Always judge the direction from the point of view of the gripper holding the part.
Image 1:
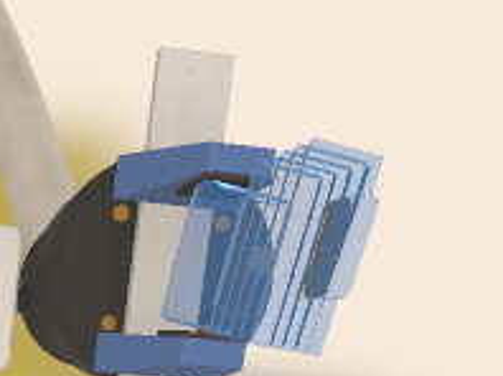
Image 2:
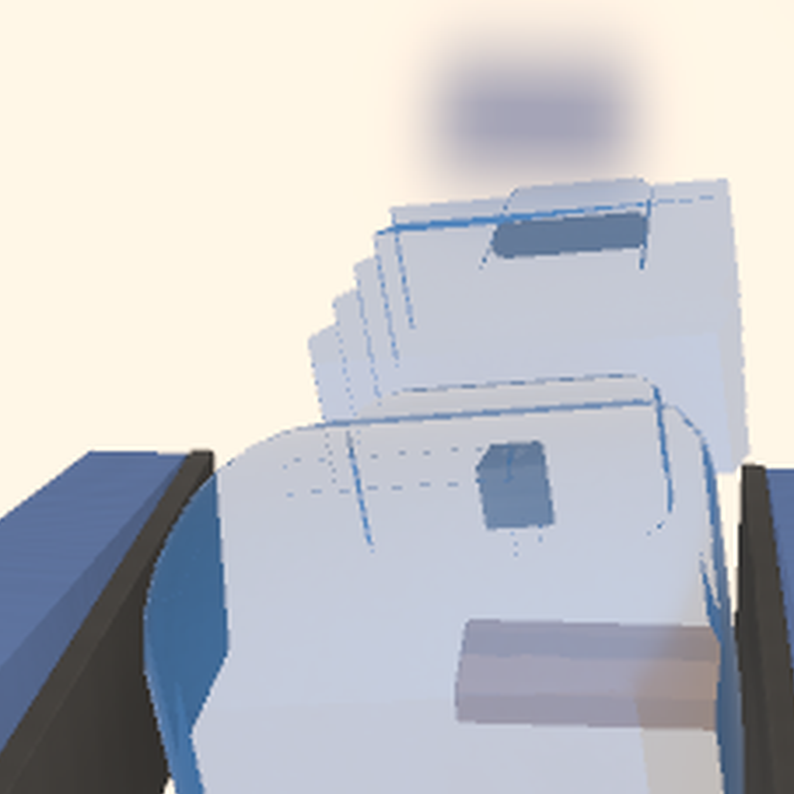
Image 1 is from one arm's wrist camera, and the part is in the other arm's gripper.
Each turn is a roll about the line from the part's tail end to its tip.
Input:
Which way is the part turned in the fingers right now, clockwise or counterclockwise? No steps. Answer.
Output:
Counterclockwise
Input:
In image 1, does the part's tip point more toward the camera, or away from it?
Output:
Toward
